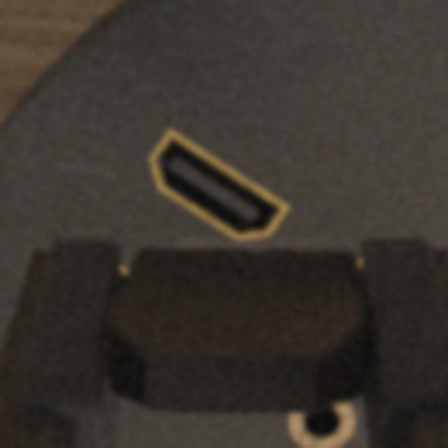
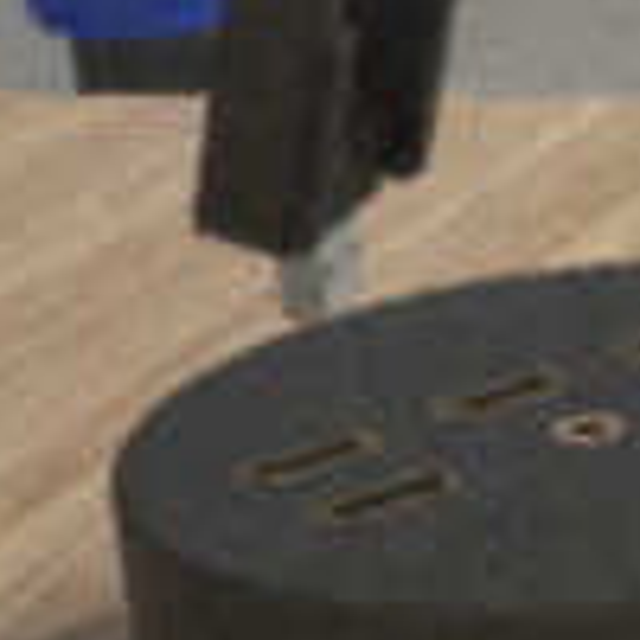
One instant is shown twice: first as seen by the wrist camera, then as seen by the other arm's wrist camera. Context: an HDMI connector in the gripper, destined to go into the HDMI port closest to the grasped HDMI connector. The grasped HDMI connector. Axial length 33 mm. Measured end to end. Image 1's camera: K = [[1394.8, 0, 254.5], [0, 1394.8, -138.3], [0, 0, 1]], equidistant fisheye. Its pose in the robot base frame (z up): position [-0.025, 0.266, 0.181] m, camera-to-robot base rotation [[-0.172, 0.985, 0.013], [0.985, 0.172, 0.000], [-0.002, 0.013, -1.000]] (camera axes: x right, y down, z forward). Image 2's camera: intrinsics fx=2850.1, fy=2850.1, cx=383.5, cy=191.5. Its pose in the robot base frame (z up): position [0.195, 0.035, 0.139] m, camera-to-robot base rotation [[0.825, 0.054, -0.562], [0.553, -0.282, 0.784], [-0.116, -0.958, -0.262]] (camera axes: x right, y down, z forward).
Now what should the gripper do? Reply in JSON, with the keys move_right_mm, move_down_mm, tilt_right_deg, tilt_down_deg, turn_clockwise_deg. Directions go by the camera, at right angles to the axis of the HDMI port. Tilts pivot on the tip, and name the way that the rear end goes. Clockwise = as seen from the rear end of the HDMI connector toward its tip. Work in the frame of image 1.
{"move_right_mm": -4.1, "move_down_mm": -2.6, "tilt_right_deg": 2, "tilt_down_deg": 0, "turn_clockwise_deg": 34}
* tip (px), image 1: (250, 259)
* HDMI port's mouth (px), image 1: (213, 191)
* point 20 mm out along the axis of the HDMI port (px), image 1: (207, 241)
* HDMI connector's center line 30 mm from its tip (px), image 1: (233, 368)
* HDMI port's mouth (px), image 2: (310, 459)
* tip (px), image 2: (328, 296)
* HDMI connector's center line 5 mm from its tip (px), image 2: (321, 253)
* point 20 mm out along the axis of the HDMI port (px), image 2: (287, 286)
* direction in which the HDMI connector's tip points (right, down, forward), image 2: [0.13, 0.95, 0.29]
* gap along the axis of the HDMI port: 17.6 mm
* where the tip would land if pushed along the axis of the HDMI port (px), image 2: (347, 446)
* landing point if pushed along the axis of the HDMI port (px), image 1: (250, 213)
